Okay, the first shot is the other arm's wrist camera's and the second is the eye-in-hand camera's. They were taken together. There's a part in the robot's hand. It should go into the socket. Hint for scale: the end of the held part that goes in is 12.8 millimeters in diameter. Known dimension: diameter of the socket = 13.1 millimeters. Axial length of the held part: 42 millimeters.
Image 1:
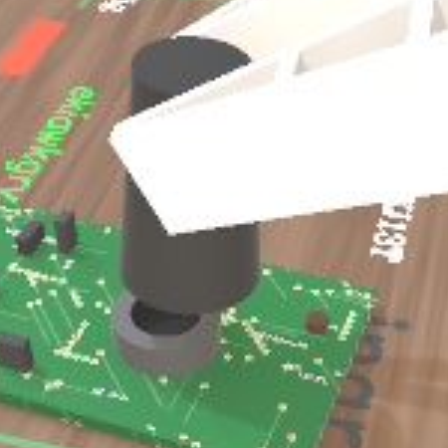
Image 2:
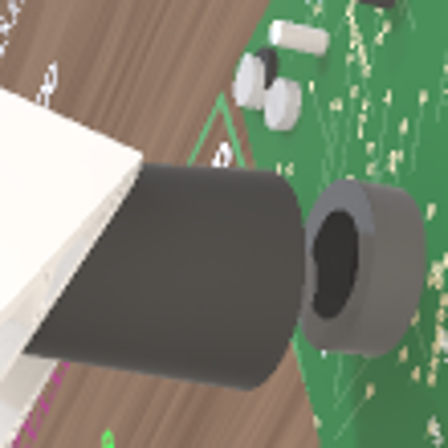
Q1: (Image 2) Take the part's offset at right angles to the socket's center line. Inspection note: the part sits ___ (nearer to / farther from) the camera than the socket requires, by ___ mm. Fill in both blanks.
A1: Nearer to, 3.7 mm
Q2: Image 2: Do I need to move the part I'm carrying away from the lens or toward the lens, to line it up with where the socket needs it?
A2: I need to move it away from the lens.
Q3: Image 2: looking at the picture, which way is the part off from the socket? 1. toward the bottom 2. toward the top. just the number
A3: 1
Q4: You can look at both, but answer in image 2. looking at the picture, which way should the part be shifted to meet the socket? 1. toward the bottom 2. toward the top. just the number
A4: 2
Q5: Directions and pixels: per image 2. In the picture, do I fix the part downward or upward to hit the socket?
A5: Fix it upward in the picture.
